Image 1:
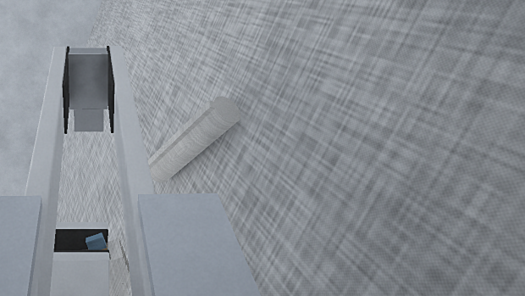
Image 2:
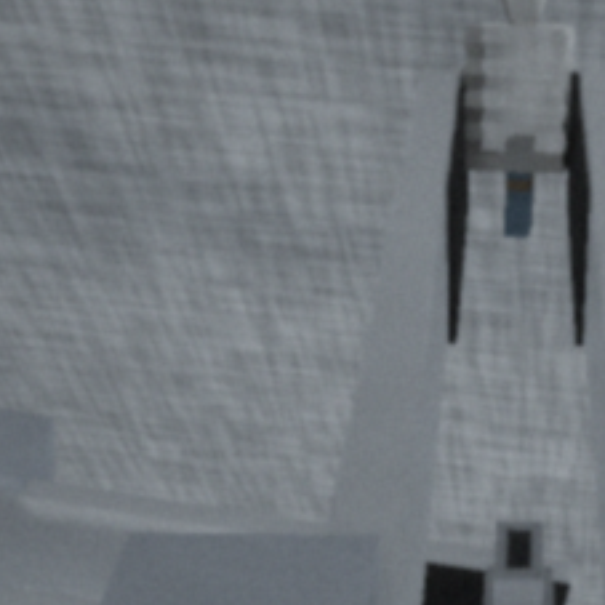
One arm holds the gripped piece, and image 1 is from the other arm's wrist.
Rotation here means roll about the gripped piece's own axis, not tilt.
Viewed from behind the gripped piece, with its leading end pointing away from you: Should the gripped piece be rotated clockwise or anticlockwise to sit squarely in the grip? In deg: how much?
5° anticlockwise
